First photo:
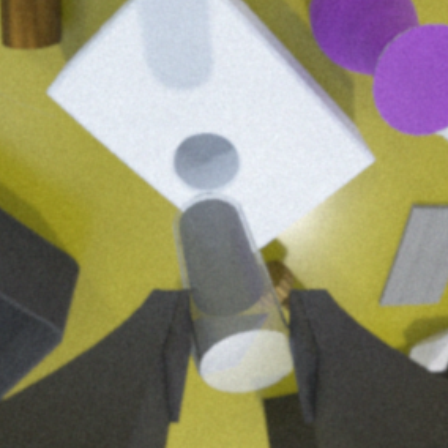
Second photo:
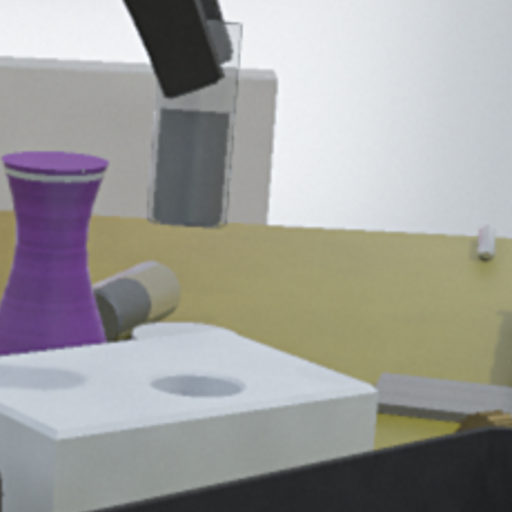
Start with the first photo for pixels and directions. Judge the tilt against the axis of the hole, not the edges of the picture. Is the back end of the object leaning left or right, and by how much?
Right, 8°
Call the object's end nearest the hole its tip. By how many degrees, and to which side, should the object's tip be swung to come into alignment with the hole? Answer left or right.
8 degrees, right
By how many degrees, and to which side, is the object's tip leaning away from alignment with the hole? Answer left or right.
8 degrees, left
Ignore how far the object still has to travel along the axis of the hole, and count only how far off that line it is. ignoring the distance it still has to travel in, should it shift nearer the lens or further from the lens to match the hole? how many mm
further from the lens, 6 mm
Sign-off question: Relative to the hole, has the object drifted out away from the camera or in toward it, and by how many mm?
In toward the camera, 6 mm
